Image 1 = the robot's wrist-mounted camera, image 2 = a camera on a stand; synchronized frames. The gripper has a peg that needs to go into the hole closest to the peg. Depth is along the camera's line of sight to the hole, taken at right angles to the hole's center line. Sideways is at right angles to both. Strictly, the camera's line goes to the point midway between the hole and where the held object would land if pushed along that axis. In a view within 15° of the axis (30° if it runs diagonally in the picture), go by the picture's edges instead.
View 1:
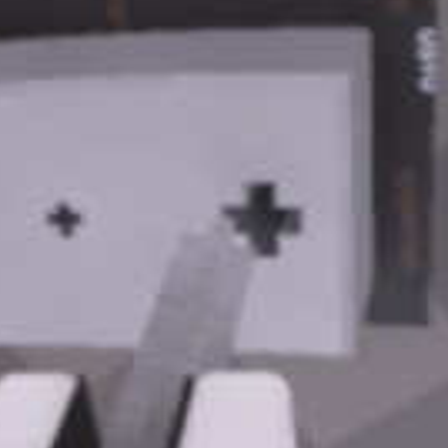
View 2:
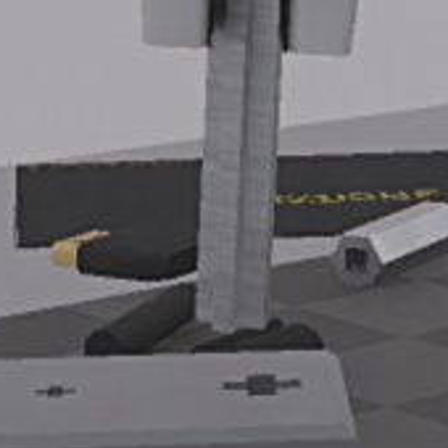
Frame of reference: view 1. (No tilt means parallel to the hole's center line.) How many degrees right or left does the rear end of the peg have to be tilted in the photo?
6° left.
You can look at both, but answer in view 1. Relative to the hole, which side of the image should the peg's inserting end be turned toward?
Right
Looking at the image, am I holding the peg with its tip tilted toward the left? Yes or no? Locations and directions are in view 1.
Yes
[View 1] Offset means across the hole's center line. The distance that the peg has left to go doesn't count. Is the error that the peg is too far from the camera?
Yes
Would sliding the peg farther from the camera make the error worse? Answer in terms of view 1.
Yes
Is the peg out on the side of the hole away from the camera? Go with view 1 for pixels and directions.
Yes
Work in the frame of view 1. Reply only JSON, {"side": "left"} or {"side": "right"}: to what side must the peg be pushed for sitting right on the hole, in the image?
{"side": "right"}
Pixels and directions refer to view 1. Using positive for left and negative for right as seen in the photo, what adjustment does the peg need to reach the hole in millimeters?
-3.9 mm
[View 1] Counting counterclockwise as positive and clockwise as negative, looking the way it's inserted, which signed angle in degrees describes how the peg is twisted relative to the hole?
-18°
